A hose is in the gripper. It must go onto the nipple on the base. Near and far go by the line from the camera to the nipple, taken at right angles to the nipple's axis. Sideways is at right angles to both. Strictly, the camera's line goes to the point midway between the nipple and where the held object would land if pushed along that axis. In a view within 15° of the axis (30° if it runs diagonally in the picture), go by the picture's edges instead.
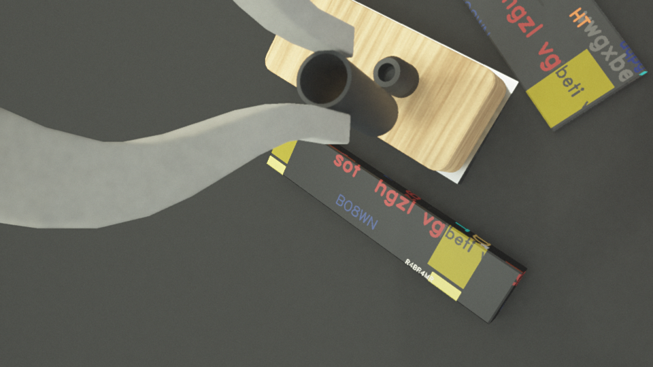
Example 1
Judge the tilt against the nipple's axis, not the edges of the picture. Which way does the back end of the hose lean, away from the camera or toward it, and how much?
Toward the camera, 5 degrees.

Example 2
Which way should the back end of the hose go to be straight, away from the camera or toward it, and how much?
Away from the camera, 5 degrees.

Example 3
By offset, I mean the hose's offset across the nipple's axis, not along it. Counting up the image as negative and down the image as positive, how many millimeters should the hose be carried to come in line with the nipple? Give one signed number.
-13.4 mm

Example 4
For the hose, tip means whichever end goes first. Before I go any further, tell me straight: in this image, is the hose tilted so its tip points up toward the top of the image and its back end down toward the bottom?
No

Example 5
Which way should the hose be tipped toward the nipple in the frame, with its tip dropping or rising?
rising
